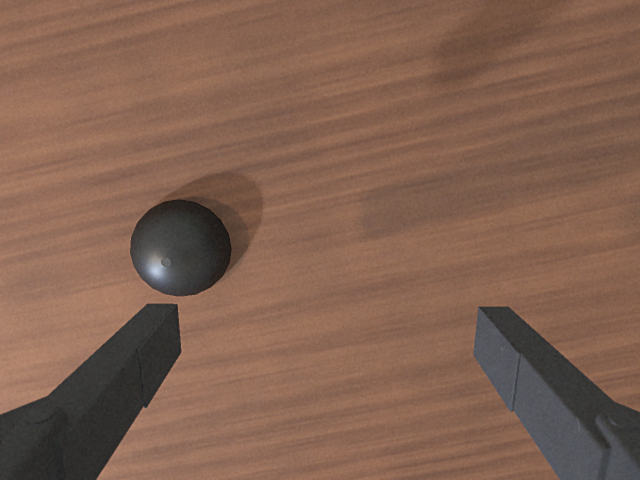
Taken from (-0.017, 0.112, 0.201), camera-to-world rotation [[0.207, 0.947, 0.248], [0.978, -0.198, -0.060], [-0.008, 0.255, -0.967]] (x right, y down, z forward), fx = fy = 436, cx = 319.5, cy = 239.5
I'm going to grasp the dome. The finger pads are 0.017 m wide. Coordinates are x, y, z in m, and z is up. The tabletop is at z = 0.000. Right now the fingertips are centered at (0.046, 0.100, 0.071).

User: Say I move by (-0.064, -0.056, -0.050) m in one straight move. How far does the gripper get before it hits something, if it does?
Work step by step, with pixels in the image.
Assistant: Path of the gripper's tip: (327, 329) to (158, 158)
Height above the table: 0.071 m to 0.021 m
Nothing is in the way.
Answer: All the way
